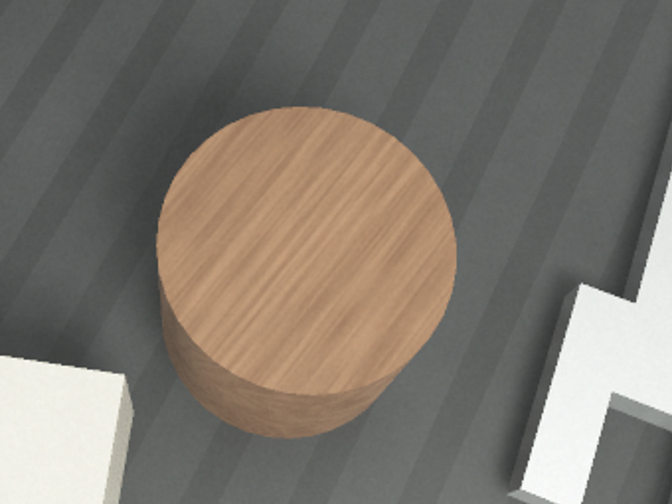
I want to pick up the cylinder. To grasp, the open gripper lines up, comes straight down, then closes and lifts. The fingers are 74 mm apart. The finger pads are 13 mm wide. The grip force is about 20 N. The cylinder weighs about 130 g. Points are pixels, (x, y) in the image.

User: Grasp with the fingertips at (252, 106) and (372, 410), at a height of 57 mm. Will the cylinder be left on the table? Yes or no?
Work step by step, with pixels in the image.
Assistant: Way in: clear.
The fingers overlap it by 7 mm from their tips.
Width at the pads: 64 mm
Once gripped, the pads press on it head-on.
Weight: about 130 g
Center of mass: (293, 282), 2 mm horizontally from the middle of where it's gripped
The pads can hold that.
Answer: No
